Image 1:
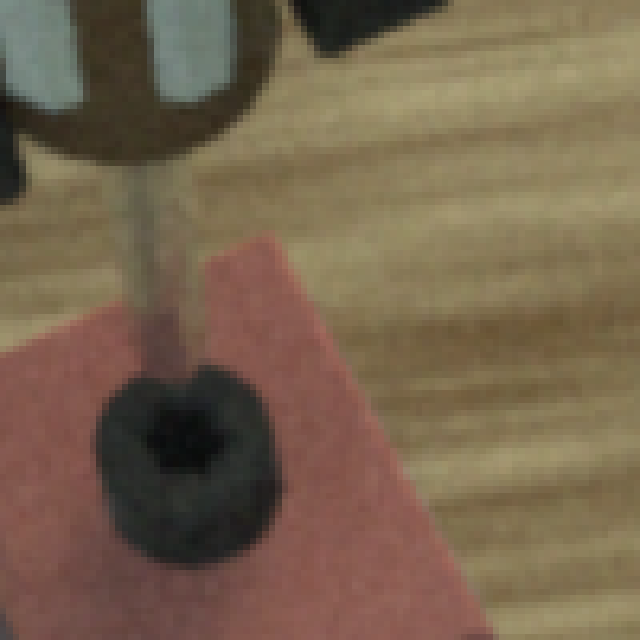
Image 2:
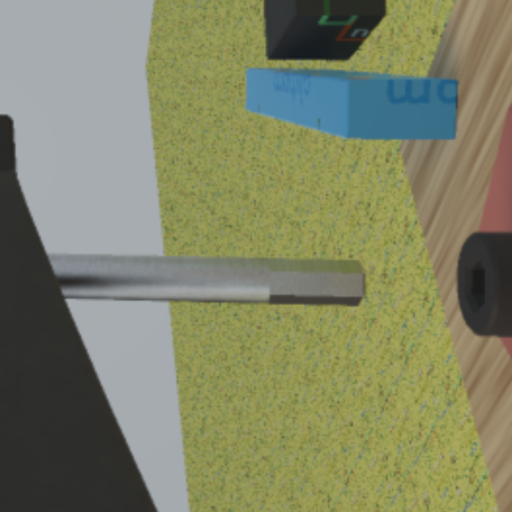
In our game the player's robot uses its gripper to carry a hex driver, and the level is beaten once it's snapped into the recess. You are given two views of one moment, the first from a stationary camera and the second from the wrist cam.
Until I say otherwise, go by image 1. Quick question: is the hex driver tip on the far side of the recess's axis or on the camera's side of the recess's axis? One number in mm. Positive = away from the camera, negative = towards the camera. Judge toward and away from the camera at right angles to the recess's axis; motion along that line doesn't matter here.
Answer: -0.3
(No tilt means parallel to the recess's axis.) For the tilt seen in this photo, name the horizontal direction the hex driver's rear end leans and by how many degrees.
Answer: Right, 2°
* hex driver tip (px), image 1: (171, 349)
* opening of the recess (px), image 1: (183, 437)
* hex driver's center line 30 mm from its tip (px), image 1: (136, 109)
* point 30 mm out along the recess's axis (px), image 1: (128, 193)
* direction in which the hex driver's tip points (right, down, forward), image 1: [-0.06, 0.35, 0.94]
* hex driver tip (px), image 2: (361, 283)
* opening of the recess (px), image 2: (474, 283)
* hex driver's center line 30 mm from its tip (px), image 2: (80, 276)
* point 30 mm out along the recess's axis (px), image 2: (191, 281)
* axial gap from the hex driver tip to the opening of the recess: 11.8 mm
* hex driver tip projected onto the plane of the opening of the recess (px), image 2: (472, 284)
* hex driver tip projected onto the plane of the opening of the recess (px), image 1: (191, 440)
